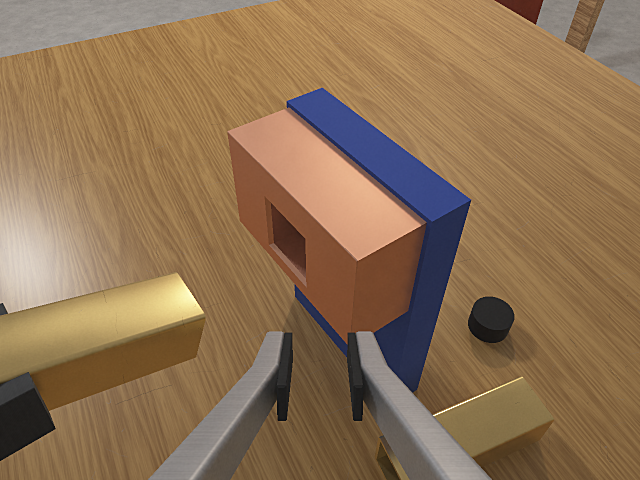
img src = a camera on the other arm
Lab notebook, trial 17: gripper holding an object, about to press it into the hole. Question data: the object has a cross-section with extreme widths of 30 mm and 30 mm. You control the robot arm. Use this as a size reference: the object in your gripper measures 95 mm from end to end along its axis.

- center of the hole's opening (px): (285, 242)
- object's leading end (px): (185, 315)
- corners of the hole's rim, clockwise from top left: (266, 201), (302, 239), (303, 282), (270, 244)
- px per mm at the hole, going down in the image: 2.1
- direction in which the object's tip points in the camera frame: [0.76, -0.19, 0.62]
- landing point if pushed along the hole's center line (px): (287, 261)
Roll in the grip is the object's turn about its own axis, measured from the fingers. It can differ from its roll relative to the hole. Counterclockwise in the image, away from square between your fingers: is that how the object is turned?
No
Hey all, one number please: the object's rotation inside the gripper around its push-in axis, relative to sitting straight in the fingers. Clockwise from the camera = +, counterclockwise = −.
11°
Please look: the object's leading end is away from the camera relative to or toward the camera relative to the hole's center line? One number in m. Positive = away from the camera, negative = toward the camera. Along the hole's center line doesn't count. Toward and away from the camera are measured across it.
0.010
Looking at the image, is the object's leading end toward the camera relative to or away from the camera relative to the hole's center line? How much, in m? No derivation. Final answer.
away, 0.010 m
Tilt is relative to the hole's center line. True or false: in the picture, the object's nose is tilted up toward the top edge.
False
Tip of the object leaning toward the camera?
No
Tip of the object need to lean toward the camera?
Yes
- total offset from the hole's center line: 0.014 m
